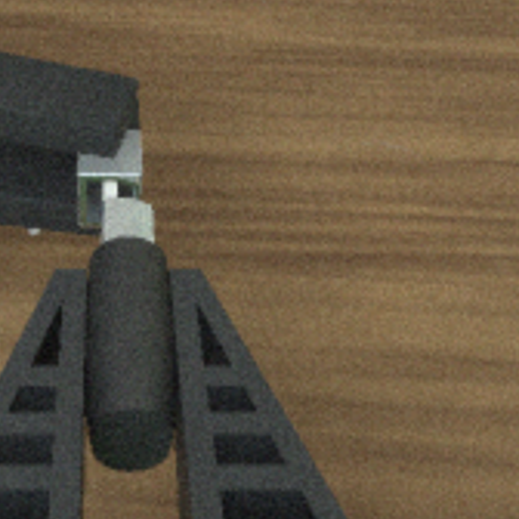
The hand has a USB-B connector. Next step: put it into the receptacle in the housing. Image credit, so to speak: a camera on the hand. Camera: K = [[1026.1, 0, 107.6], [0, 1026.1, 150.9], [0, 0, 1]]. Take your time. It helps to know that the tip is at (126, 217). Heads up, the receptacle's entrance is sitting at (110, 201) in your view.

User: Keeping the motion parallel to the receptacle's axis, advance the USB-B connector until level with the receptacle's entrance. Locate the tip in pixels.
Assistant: (124, 173)
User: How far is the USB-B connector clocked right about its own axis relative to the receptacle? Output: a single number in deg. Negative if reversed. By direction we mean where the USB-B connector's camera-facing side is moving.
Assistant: 5
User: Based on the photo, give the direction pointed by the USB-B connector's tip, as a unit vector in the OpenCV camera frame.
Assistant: [0.00, -0.57, 0.82]
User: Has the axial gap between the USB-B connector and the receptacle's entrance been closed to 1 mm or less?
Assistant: no
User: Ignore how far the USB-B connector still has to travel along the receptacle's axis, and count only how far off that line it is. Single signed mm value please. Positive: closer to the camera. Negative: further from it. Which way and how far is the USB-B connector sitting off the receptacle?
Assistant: 6
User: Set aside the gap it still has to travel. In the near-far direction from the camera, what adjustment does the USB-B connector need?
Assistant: Move it farther from the camera.
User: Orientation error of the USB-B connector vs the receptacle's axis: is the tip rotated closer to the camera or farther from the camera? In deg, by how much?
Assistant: 1 degree farther
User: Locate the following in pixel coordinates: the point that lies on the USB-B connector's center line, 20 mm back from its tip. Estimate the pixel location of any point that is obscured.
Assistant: (128, 308)
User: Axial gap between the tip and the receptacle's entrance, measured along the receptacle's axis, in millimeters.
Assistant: 11 mm
